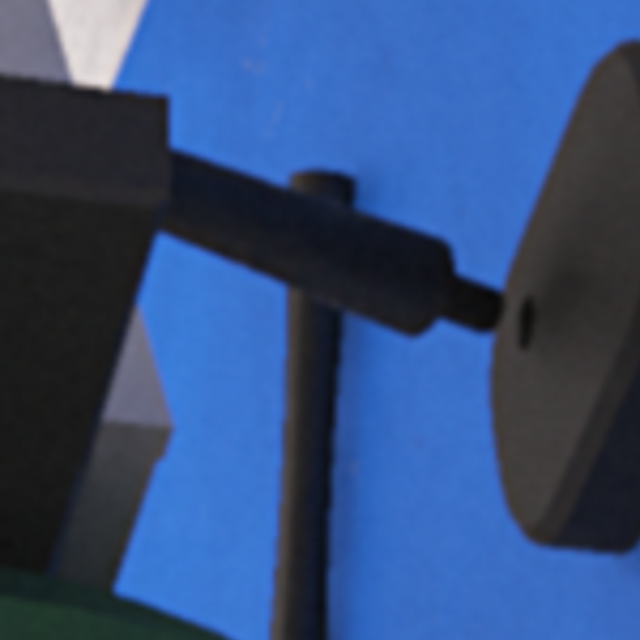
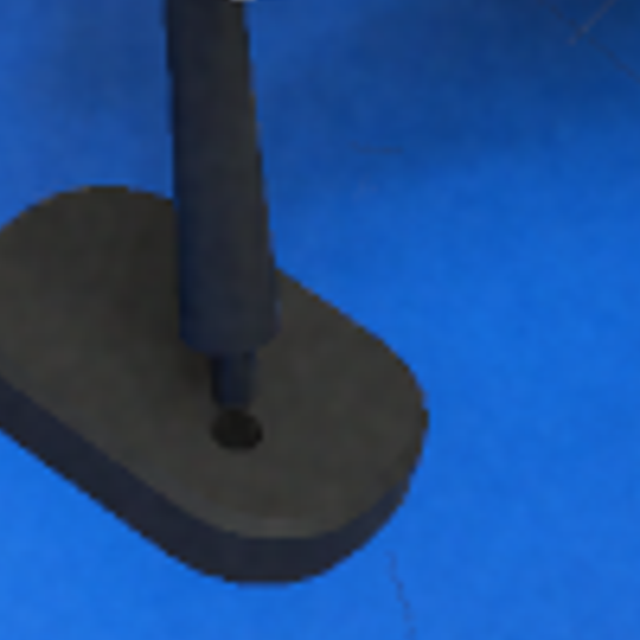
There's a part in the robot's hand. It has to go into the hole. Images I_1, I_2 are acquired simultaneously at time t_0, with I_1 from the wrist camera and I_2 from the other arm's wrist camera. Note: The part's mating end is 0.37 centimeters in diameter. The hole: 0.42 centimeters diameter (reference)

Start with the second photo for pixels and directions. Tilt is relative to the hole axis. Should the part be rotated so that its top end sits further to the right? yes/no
yes
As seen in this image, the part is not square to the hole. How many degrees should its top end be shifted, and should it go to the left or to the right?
17 degrees, to the right
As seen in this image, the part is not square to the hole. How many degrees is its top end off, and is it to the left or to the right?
17 degrees, to the left
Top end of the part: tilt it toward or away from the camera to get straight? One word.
toward
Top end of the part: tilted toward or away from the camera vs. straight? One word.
away
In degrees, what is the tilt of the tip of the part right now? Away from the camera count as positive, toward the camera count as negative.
-13°
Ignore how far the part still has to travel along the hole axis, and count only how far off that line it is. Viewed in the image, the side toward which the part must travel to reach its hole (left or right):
Right
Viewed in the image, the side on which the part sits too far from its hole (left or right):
Left
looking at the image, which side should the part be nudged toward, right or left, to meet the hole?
right
